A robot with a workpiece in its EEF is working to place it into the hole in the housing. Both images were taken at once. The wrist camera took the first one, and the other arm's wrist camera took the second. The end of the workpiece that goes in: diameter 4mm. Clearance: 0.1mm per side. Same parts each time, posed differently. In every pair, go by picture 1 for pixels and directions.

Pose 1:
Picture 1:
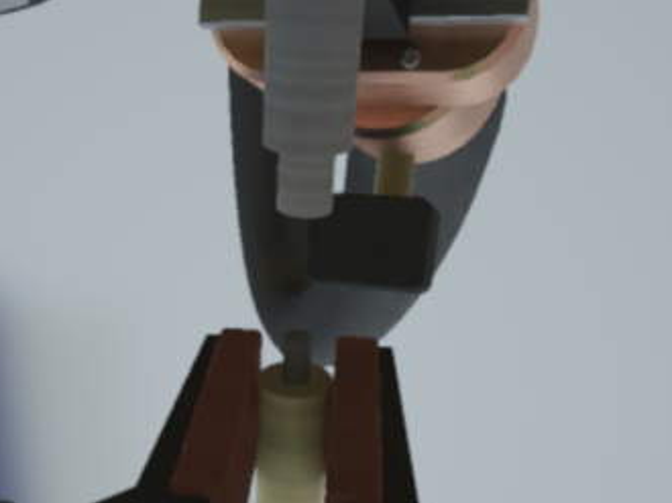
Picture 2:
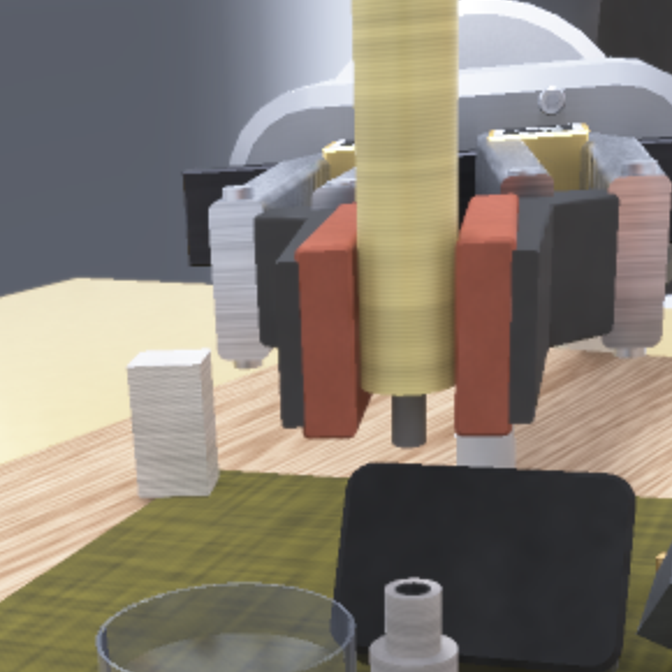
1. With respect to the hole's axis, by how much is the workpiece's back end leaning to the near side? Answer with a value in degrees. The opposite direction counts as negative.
0.0
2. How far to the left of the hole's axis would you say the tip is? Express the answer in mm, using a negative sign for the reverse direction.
0.0
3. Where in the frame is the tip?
[297, 335]
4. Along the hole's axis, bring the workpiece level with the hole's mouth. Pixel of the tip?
[304, 203]
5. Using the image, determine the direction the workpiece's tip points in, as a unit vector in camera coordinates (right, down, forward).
[0.04, -0.85, -0.53]

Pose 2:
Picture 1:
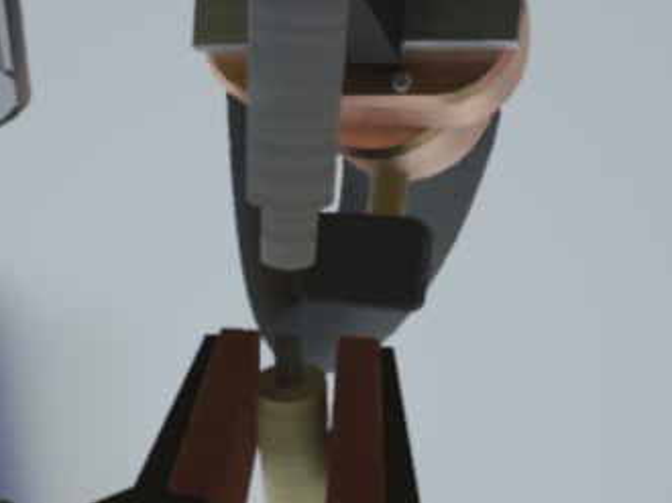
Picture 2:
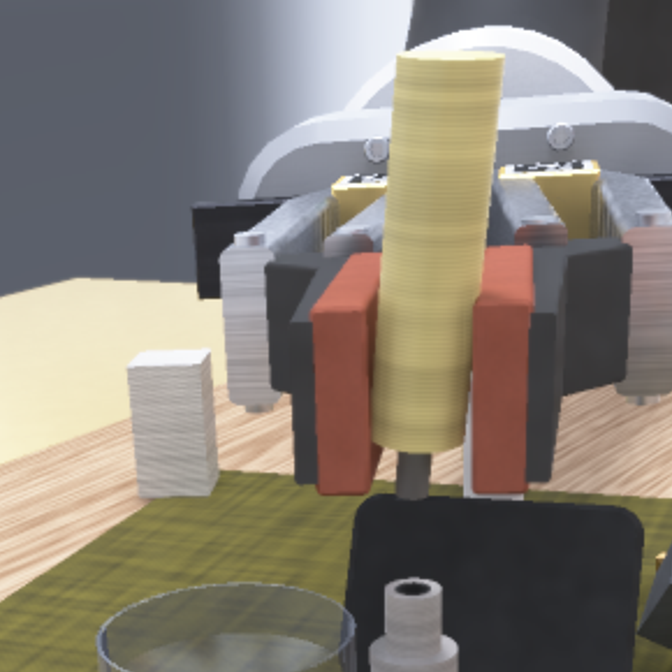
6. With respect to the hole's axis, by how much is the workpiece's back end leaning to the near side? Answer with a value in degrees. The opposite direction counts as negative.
-2.9
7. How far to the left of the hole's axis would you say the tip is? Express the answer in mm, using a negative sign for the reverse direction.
-0.3
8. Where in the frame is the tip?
[286, 339]
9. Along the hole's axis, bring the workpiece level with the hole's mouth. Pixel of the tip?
[290, 250]
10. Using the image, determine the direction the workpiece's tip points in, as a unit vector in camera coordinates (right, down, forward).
[-0.06, -0.82, -0.57]

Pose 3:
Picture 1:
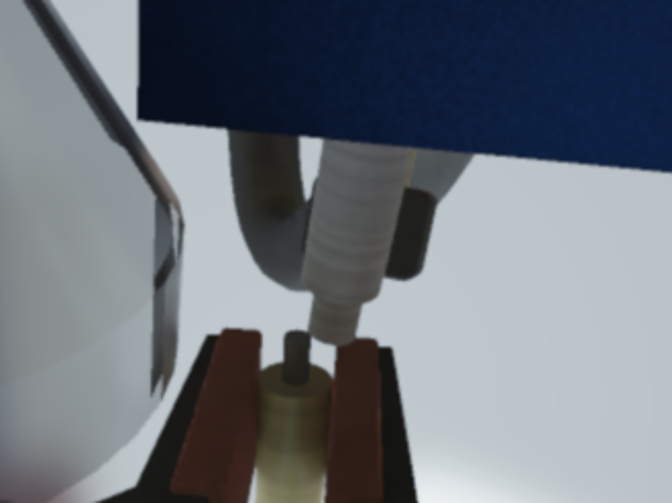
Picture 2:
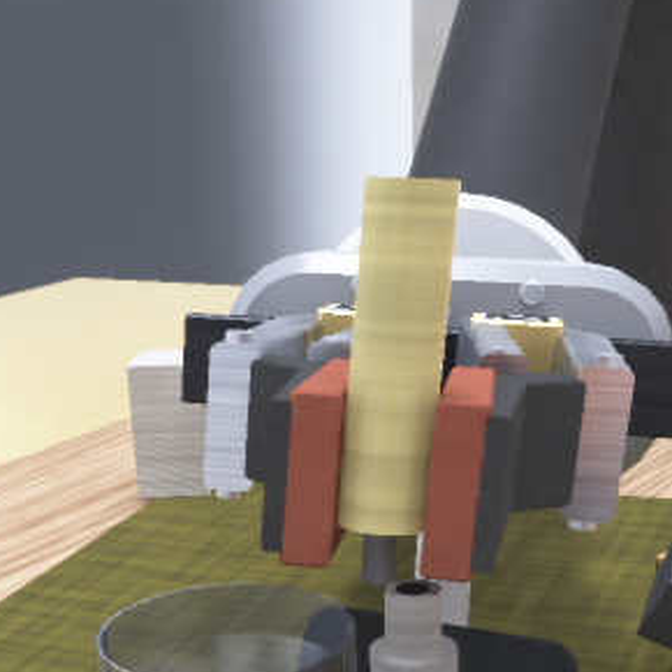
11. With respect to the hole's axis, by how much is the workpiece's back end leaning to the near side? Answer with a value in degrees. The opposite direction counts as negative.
+7.0
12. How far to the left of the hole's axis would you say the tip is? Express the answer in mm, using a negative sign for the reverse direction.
+4.7
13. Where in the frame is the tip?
[297, 335]
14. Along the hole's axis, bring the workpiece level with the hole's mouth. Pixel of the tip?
[298, 332]
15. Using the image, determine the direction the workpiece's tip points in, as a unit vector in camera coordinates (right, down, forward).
[0.04, -0.85, -0.53]

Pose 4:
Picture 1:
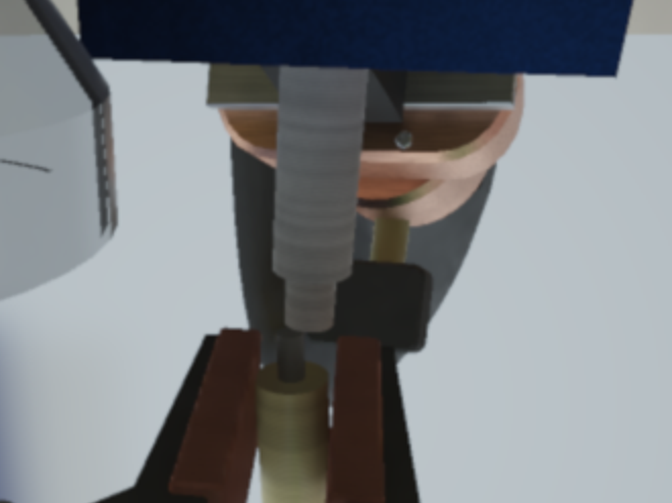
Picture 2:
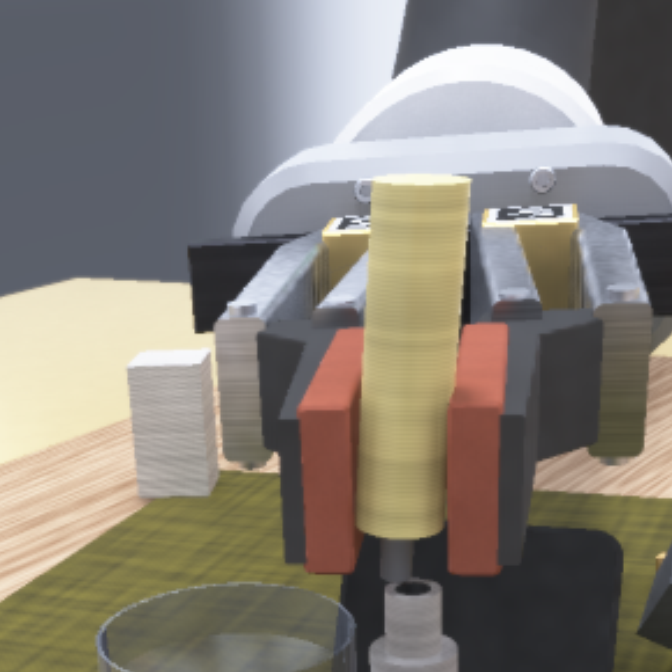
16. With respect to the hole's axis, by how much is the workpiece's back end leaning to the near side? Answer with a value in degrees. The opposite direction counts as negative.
+0.1
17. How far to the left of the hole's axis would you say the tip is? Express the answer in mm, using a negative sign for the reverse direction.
+2.6
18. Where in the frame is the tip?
[290, 332]
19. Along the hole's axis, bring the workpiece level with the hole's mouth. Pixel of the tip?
[290, 330]
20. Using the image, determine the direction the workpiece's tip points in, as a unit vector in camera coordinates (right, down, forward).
[-0.03, -0.87, -0.49]

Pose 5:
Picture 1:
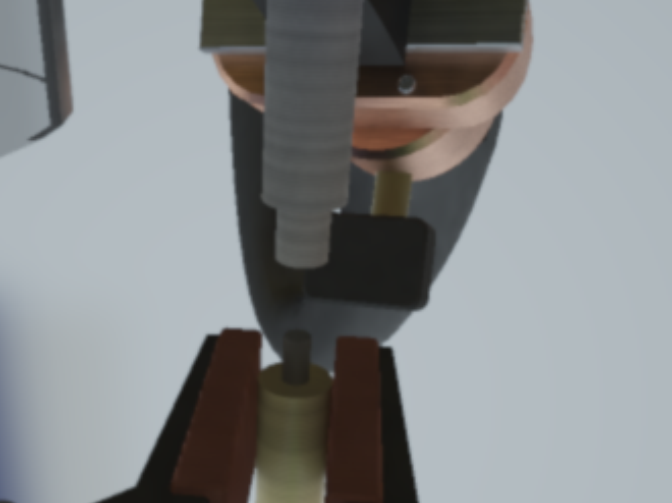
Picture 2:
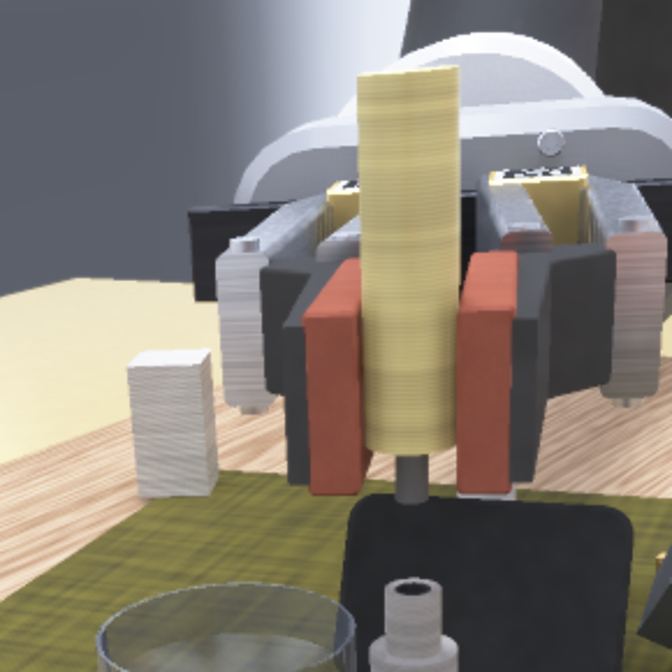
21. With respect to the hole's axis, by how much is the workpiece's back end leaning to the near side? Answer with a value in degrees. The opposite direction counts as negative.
0.0
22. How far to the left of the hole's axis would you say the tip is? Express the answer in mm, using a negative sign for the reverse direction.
0.0
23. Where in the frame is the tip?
[297, 335]
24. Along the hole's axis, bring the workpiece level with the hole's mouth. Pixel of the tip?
[301, 257]
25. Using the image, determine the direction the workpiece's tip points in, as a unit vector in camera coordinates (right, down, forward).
[0.04, -0.85, -0.53]
